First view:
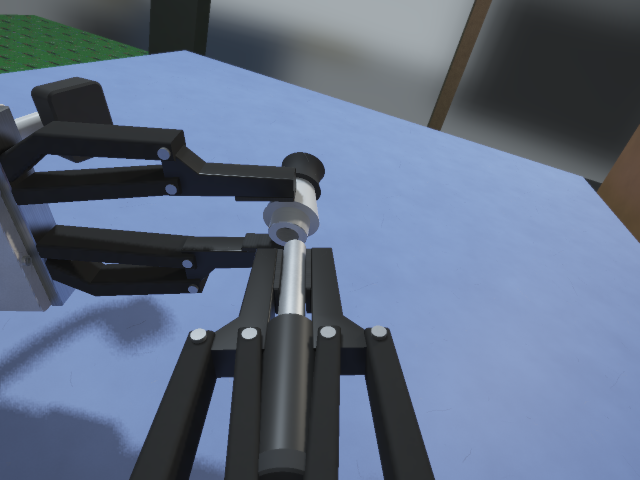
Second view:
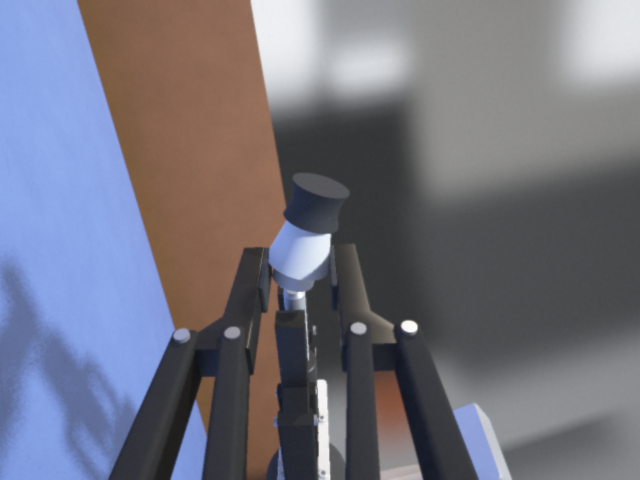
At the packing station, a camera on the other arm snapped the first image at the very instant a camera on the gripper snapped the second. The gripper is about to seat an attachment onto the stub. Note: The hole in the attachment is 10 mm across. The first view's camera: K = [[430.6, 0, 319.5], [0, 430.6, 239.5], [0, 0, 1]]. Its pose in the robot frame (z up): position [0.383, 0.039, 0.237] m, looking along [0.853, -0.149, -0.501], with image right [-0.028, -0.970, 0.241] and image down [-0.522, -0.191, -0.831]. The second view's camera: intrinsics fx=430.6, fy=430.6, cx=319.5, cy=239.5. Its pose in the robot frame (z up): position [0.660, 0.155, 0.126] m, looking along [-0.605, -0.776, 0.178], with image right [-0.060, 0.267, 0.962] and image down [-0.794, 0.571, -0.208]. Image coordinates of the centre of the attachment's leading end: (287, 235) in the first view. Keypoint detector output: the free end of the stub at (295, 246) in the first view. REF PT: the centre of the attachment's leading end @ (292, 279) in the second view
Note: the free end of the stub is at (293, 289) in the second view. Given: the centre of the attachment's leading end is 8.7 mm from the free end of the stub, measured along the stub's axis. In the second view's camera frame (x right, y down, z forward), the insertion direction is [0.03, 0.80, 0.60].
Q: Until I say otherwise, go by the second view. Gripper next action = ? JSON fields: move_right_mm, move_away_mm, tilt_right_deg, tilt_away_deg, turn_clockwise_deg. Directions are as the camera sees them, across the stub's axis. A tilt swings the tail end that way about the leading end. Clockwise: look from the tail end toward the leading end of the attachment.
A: {"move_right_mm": 0.2, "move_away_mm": 3.6, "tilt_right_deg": -18, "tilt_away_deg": -8, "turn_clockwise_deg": 0}
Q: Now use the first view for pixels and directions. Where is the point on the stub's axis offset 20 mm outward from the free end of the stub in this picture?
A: (296, 221)
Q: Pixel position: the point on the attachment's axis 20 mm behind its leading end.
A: (295, 201)
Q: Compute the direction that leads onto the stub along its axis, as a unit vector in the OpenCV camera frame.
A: [0.02, 0.55, -0.83]
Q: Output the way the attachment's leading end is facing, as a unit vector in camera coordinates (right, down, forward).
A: [-0.14, 0.77, -0.62]
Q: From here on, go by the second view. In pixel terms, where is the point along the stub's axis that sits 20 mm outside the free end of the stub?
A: (290, 252)
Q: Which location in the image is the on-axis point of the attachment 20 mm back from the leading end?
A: (305, 237)
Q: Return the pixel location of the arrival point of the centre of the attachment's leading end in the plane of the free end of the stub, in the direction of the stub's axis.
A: (293, 295)
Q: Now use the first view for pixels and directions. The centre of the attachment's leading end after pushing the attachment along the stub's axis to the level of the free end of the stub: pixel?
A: (286, 246)
